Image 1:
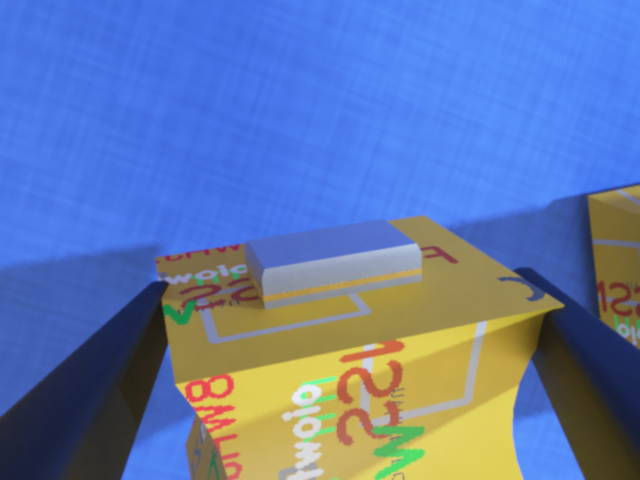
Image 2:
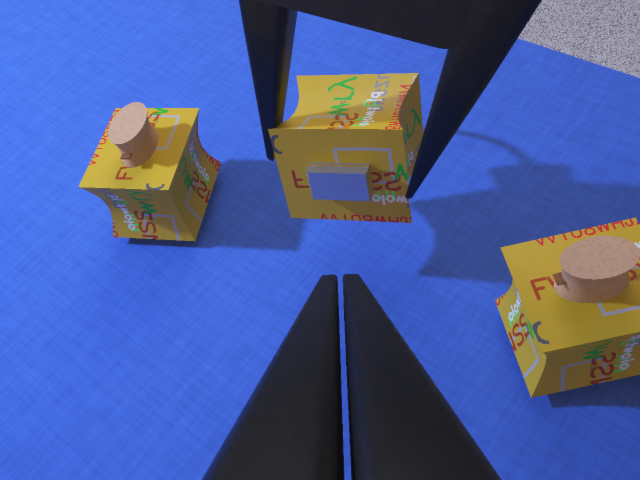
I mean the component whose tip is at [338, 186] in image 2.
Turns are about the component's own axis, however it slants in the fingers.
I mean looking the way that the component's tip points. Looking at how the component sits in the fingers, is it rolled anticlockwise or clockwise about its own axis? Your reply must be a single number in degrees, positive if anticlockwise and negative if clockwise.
-16.9
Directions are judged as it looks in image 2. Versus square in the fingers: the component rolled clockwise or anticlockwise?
anticlockwise
